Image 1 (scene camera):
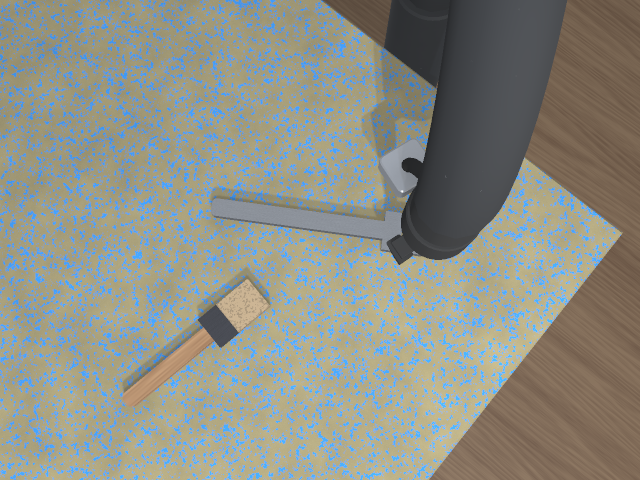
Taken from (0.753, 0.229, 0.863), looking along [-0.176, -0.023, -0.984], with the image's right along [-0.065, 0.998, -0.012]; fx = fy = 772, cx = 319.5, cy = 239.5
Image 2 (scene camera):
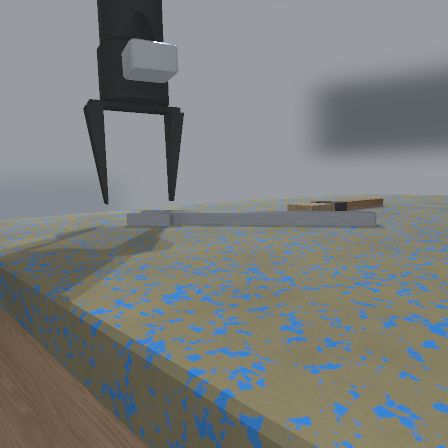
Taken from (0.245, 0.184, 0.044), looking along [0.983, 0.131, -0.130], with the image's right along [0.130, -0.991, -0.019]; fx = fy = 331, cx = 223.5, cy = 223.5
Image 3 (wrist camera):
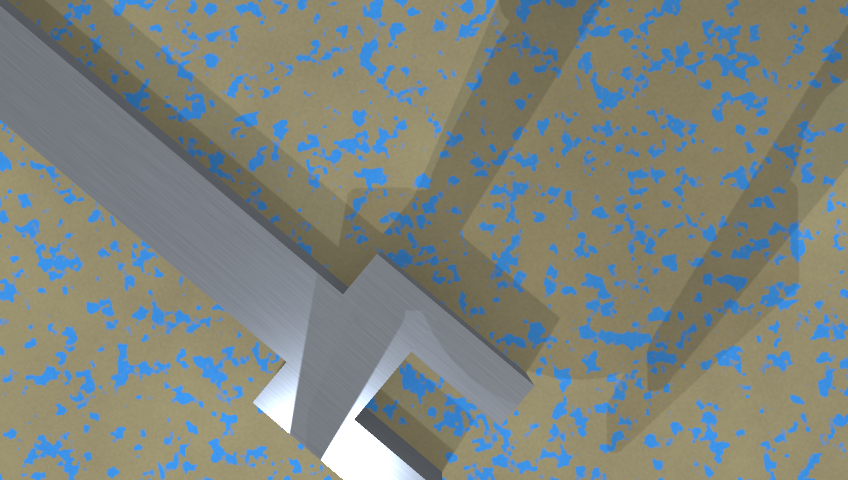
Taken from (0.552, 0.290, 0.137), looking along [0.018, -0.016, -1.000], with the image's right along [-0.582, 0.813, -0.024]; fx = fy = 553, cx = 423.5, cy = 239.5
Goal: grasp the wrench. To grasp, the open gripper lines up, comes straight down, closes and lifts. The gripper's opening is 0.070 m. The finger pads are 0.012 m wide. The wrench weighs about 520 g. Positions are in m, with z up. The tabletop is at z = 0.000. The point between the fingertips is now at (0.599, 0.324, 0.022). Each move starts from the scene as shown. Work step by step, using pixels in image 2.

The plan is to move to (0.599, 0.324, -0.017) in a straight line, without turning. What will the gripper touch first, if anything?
Path of the gripper's tip: (140, 202) to (142, 236)
Height above the table: 0.022 m to -0.017 m
After 0.022 m, a finger hits the table at (172, 220).
Answer: The table

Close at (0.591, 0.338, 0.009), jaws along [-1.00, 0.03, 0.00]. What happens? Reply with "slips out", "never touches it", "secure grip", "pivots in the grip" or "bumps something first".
Open fingertips: (110, 218) and (139, 211)
Their height above the table: 0.009 m
Way in: clear.
Between the pads: nothing. They close 0.006 m to the side of it.
Answer: never touches it
